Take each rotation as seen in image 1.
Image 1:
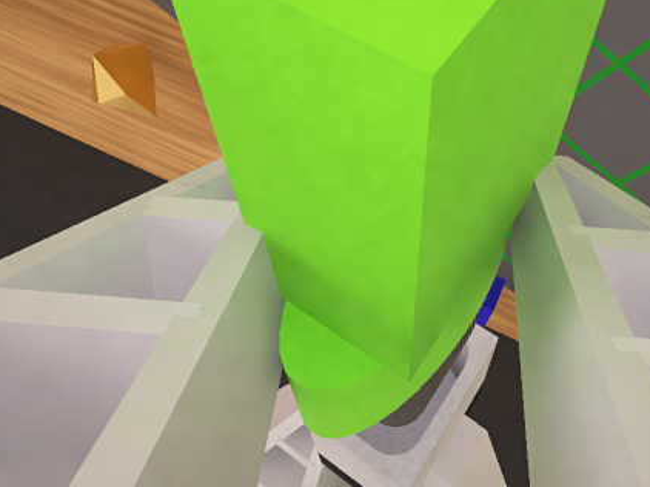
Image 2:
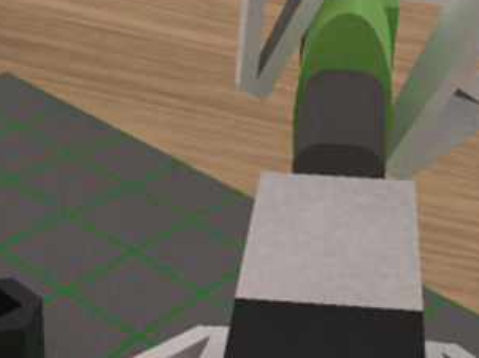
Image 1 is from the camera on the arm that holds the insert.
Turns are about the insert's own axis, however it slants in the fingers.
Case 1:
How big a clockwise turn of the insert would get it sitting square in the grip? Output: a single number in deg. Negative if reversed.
-30
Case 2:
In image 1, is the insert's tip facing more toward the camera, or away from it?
Away
